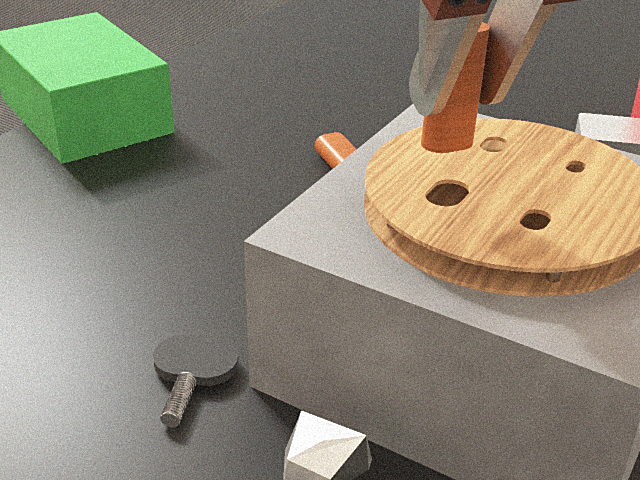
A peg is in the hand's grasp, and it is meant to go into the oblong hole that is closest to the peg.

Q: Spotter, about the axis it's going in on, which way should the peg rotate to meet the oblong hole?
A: Counterclockwise

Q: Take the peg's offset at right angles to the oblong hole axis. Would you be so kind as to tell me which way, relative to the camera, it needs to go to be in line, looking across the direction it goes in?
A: Away from the camera

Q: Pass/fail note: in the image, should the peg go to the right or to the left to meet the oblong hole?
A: To the right

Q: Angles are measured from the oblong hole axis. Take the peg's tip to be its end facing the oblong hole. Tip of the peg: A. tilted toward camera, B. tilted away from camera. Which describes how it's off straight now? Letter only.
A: A

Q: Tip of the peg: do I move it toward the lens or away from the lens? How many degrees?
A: Away from the lens, 2.1°

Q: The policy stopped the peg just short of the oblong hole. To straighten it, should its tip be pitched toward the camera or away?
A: Its tip should be pitched away from the camera.
